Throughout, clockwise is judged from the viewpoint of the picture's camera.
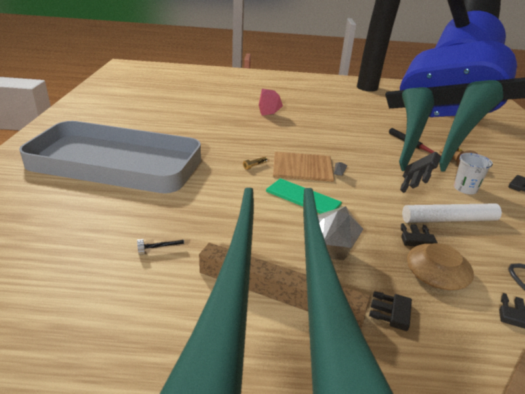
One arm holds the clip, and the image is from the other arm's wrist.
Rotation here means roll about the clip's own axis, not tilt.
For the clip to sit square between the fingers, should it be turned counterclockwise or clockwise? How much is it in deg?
Clockwise, 30°
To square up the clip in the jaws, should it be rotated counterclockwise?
No
